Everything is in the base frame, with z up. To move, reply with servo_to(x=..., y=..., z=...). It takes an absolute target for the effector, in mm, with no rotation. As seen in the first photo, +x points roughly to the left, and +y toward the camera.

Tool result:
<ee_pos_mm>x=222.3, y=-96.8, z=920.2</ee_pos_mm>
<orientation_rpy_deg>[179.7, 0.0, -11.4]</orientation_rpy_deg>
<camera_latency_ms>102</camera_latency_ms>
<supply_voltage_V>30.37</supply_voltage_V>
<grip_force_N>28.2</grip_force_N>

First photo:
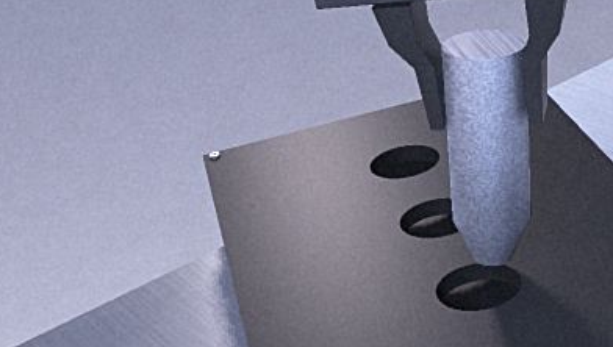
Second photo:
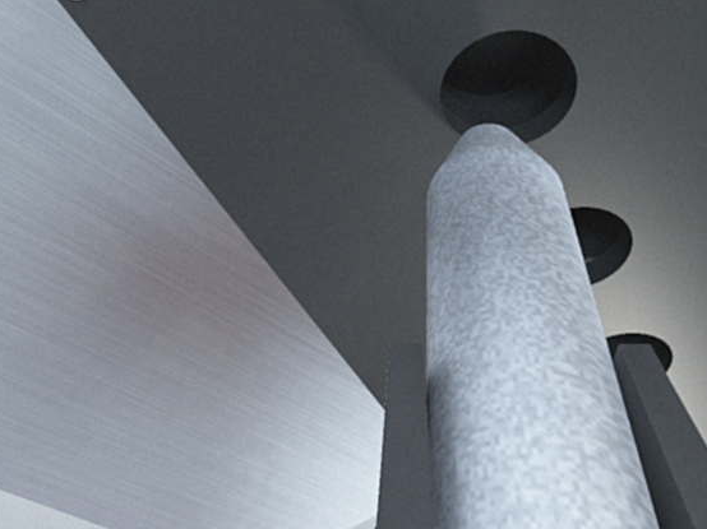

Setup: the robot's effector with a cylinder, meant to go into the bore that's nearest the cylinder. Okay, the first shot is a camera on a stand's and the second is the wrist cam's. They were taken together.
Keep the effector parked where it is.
servo_to(x=222.3, y=-96.8, z=920.2)

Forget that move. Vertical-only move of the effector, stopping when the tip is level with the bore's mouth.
servo_to(x=222.3, y=-96.8, z=915.7)
